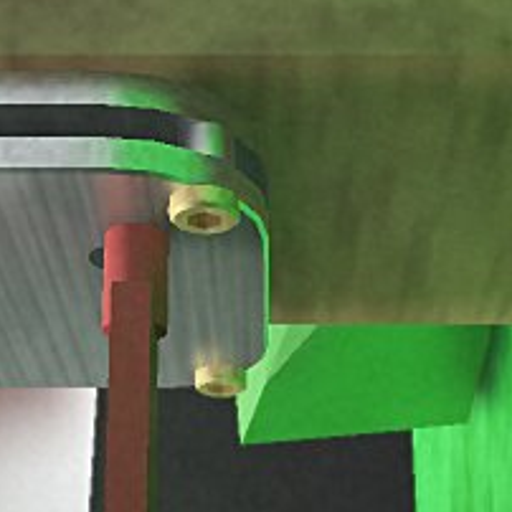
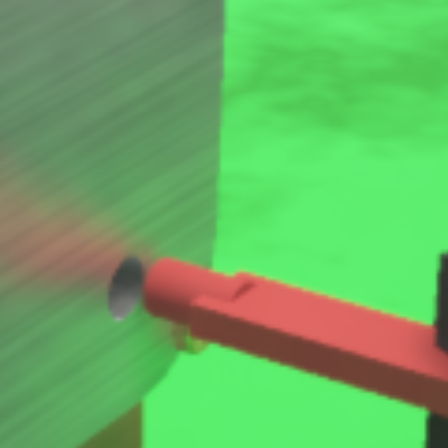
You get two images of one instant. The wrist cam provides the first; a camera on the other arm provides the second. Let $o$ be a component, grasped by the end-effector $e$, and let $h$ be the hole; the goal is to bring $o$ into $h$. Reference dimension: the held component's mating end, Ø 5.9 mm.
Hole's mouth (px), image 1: (122, 258)
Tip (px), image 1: (137, 235)
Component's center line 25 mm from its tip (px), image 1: (130, 503)
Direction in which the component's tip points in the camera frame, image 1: [0.00, -0.97, 0.24]
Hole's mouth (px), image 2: (126, 287)
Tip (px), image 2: (158, 286)
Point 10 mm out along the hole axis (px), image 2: (219, 314)
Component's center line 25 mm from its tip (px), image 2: (394, 356)
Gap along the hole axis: 0.2 mm
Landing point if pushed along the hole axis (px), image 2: (156, 285)
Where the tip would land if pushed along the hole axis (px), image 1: (137, 233)
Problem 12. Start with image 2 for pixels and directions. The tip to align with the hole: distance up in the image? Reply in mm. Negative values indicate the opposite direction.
-1.0
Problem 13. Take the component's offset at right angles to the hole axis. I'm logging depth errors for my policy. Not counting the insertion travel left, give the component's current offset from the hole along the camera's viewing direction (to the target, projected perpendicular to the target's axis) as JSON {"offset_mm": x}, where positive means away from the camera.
{"offset_mm": 5.9}
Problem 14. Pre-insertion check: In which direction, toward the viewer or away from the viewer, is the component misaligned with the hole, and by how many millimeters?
Away from the viewer, 5.9 mm
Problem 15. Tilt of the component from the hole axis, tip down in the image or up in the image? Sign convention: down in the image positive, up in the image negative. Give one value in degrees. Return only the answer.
-1
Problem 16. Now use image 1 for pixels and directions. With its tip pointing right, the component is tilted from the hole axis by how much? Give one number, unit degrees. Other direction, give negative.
0
